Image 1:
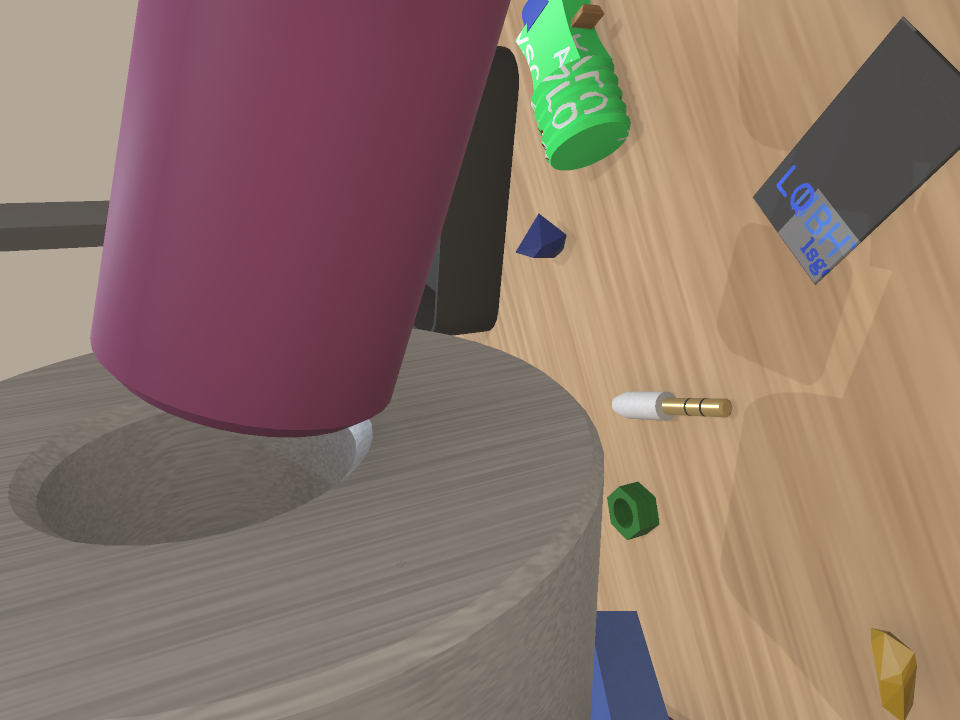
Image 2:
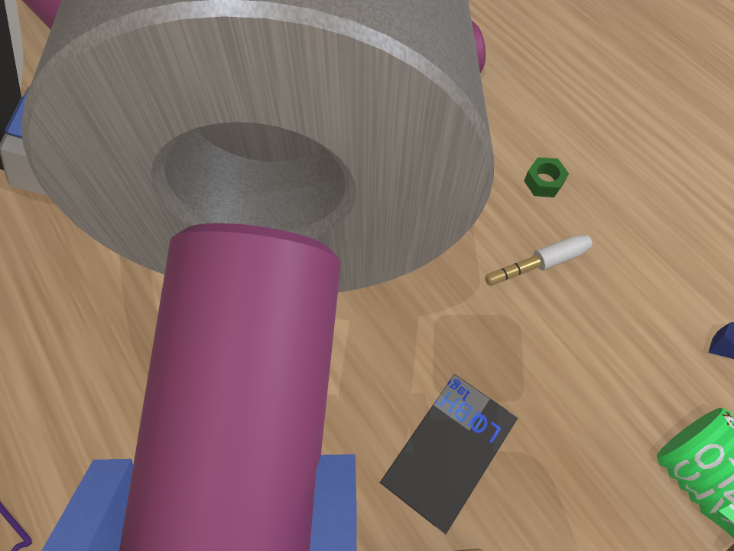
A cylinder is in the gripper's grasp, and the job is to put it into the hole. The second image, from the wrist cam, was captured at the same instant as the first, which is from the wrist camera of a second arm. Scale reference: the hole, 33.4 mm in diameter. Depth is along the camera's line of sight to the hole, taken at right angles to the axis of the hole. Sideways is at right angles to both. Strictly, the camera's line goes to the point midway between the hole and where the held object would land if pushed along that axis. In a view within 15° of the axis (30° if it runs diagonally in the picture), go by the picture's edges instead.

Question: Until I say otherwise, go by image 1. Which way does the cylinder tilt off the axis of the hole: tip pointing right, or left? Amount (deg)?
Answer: left, 17.6 deg
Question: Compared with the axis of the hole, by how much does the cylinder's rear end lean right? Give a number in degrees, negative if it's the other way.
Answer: 17.6
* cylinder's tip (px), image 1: x=249, y=373
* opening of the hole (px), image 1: x=204, y=445
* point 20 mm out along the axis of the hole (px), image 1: x=174, y=270
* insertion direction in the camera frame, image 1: [0.01, 0.93, 0.36]
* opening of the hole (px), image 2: x=256, y=193
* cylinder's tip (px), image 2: x=259, y=244
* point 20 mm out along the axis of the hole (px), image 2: x=248, y=288
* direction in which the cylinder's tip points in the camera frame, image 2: [0.09, -0.98, 0.18]
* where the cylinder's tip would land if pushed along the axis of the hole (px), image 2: x=262, y=210
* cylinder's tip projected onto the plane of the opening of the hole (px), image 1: x=257, y=434
